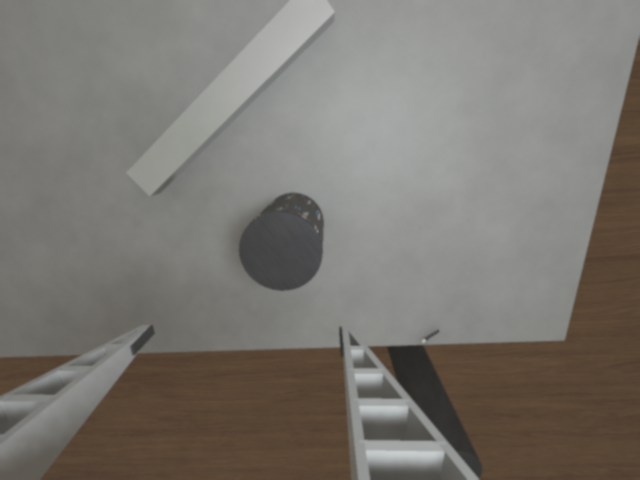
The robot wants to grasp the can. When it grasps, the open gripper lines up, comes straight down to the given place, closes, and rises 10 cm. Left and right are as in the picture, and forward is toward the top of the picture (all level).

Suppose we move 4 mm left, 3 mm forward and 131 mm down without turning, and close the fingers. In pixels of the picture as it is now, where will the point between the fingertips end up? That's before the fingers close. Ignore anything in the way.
[278, 243]

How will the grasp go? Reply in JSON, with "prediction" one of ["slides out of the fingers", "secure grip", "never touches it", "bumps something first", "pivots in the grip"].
{"prediction": "secure grip"}
